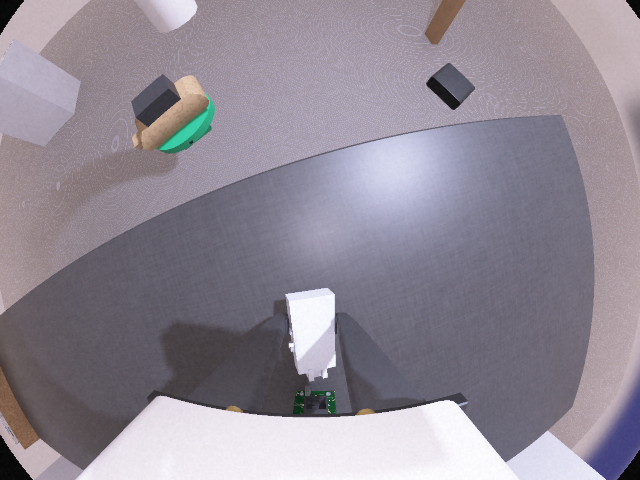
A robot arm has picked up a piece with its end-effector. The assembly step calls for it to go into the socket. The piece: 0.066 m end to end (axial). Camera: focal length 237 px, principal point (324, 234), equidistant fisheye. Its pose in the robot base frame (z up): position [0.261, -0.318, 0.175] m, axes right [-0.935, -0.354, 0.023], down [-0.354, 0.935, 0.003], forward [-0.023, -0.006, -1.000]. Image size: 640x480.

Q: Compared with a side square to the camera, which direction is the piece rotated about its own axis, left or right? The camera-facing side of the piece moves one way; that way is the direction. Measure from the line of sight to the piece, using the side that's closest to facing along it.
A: right
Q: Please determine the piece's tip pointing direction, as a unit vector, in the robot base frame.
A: [-0.40, 0.91, -0.13]
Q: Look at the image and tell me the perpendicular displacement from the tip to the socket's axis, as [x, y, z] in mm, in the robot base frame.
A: [0.7, 0.3, 8.3]
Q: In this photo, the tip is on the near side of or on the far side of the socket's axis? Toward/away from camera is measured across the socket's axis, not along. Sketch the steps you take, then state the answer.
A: Tip at (315, 374), socket at (315, 402)
Gap along the axis ≈ 22.2 mm
Pushed straight in, it lands at (316, 396)
Its miss has a component of 6.4 px to the far side
Scale that way ≈ 0.78 px/mm
Offset = 6.4 / 0.78 = 8.2 mm
Final answer: far side
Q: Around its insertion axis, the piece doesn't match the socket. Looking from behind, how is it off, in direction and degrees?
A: Counter-clockwise by 18°
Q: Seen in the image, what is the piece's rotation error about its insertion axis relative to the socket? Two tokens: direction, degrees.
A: anticlockwise 18
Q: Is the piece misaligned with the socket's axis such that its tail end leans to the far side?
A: no
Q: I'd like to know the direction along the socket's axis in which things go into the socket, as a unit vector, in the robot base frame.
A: [-0.37, 0.93, 0.00]
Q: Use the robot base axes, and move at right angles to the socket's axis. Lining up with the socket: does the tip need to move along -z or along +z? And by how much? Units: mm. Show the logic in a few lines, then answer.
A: Move right ≈ -1.0 mm, along [-0.93, -0.37, -0.04]
Move to the far side ≈ -8.2 mm, along [0.03, 0.01, -1.00]
z: -1.0 × -0.04 + -8.2 × -1.0 = 8.2 mm
Final answer: +z, 8.2 mm
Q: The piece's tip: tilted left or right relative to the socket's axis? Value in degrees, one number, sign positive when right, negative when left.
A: 2
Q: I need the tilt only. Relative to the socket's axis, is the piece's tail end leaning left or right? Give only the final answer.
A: left
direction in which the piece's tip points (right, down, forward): [0.04, 0.99, 0.13]
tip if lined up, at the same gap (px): (314, 380)
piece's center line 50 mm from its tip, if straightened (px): (313, 313)
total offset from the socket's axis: 8.3 mm
